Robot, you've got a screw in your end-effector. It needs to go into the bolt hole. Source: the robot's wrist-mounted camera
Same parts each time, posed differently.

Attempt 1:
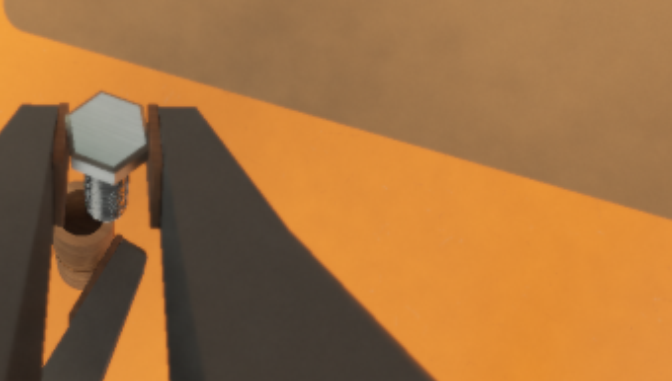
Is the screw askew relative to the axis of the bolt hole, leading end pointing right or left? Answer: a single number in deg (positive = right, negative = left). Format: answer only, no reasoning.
0

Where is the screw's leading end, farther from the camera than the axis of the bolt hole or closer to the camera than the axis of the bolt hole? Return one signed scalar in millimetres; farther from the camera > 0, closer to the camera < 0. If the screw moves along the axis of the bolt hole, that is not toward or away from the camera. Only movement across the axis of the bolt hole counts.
0
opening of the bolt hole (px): [81, 212]

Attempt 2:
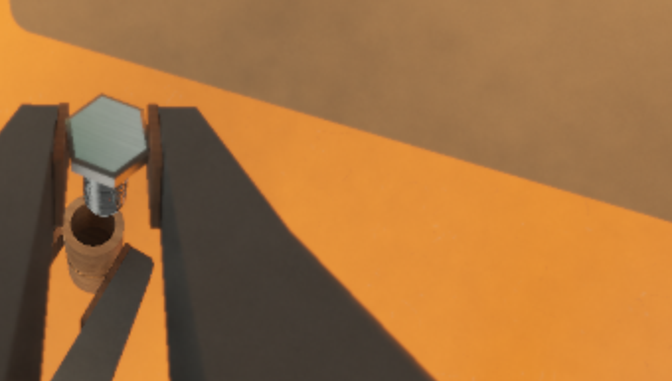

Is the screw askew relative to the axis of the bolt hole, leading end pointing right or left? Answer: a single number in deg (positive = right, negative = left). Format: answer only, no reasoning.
-1

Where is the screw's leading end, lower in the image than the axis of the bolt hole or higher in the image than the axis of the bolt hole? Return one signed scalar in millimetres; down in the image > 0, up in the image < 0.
0
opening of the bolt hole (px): [92, 224]

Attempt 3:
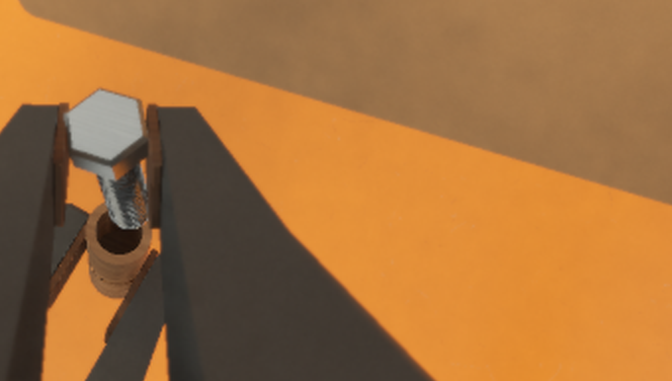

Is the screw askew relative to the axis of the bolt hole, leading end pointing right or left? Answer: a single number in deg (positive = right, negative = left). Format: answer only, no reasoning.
+8

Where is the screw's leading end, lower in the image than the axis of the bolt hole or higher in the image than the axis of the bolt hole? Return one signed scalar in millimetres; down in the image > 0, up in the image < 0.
-1
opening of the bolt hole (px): [119, 231]

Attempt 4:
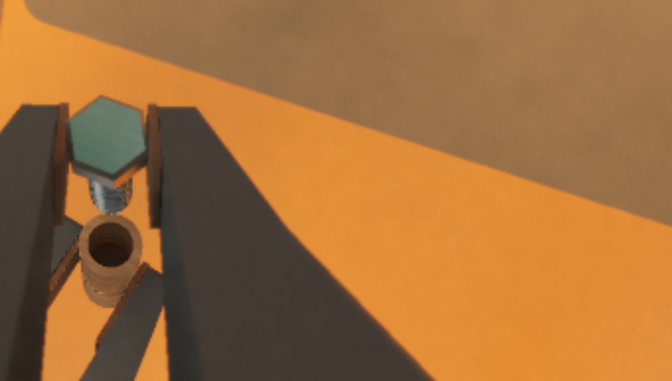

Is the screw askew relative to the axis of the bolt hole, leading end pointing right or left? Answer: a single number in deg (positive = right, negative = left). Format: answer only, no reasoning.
+1

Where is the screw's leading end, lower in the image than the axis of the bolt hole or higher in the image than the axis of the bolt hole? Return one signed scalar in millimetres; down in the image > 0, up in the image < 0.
-5
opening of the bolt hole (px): [110, 244]

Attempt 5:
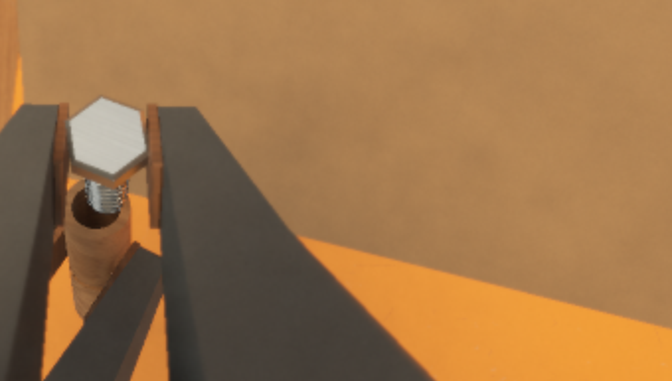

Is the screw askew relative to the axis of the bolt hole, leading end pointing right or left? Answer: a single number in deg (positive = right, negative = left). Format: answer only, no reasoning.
-1

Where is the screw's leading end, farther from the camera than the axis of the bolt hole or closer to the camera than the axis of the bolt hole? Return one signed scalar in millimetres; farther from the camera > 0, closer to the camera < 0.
+2
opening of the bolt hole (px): [96, 206]

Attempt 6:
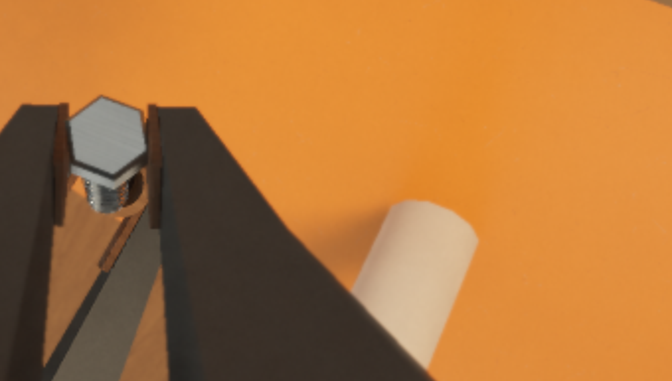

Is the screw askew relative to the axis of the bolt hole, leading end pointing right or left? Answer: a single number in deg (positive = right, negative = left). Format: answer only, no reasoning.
+3

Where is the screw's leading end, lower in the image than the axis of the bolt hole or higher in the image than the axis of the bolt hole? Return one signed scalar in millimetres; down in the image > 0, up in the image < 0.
+2
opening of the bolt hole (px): [119, 182]

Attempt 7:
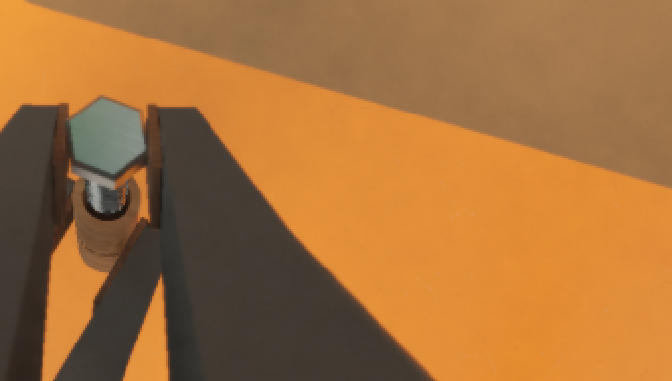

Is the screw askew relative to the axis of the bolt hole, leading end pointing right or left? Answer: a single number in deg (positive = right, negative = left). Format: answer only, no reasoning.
0

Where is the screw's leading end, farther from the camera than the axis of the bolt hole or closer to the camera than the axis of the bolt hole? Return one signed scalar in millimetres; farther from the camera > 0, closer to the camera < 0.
0
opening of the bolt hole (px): [106, 197]

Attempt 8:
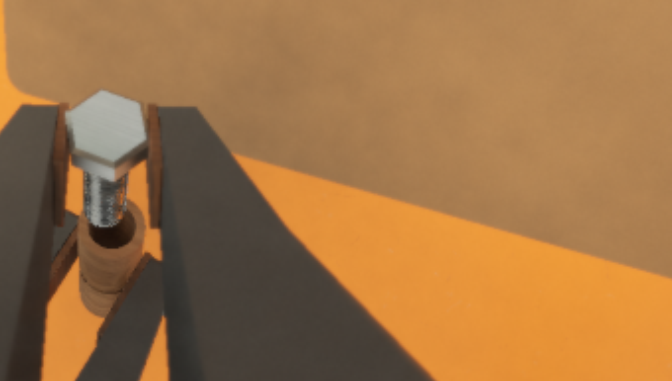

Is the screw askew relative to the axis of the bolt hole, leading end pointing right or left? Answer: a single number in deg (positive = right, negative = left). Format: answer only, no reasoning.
0

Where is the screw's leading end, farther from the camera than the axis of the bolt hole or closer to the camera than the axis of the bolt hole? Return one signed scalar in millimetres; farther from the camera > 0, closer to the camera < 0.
0
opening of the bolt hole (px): [111, 225]
